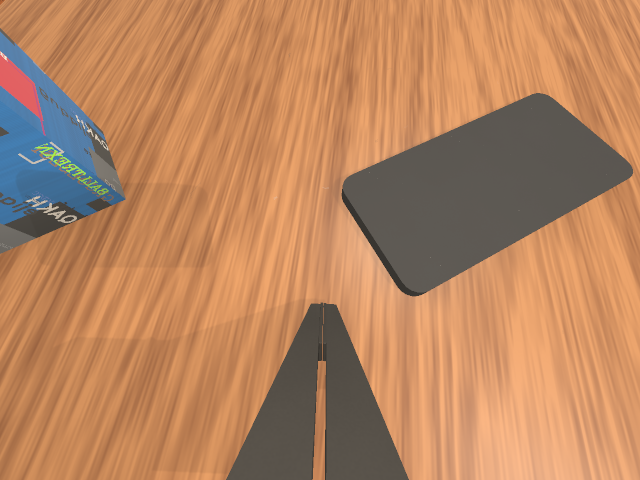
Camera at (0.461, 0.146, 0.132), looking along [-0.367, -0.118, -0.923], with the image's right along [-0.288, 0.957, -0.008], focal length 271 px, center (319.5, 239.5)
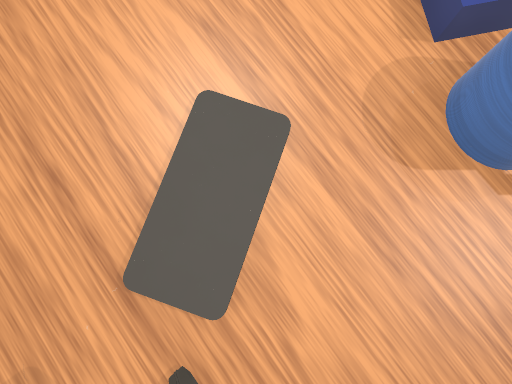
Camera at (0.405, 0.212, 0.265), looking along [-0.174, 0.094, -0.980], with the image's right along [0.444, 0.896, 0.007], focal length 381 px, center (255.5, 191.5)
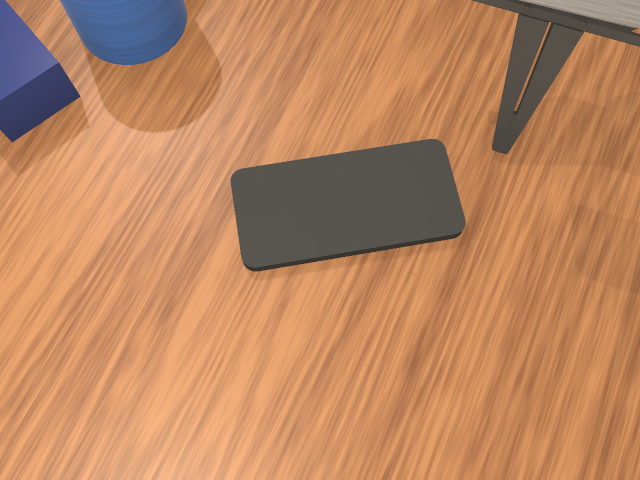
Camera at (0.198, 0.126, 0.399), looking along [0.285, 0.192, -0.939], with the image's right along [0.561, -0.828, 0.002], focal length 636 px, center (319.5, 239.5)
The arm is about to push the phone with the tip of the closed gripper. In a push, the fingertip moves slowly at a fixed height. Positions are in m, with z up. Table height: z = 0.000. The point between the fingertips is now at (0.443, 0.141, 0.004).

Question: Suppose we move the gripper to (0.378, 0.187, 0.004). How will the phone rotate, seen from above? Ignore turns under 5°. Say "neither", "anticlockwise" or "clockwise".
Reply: neither

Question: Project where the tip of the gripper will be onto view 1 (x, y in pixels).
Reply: (441, 215)
